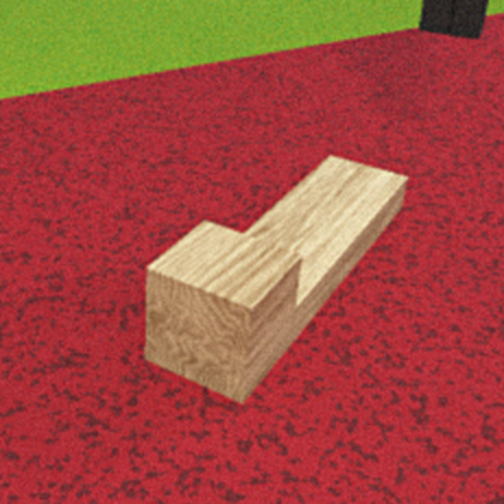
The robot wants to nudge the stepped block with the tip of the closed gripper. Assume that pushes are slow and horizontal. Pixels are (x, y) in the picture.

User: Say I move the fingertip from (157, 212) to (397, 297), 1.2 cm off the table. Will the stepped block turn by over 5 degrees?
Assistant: Yes
